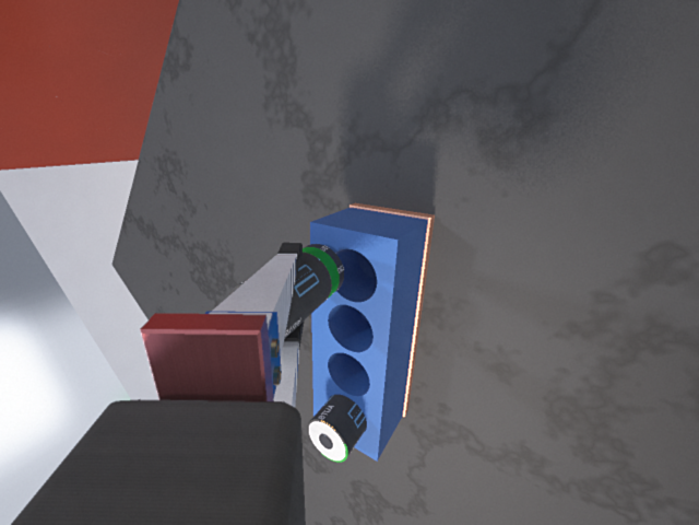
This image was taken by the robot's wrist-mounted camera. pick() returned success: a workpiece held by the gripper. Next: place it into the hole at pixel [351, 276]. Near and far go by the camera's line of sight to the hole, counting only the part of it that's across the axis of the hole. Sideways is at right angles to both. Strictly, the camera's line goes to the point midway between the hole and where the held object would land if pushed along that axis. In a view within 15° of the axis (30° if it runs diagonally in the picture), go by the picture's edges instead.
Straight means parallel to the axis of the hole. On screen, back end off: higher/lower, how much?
Lower, 3.9°
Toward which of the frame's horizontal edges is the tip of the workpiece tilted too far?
Toward the top edge
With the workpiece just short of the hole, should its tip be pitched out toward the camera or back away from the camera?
Out toward the camera
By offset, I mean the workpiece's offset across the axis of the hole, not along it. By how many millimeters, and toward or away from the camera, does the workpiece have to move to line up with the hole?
14.7 mm toward the camera.
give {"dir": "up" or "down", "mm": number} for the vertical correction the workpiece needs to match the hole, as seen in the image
{"dir": "down", "mm": 13.6}
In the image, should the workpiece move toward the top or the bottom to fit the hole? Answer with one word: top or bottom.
bottom
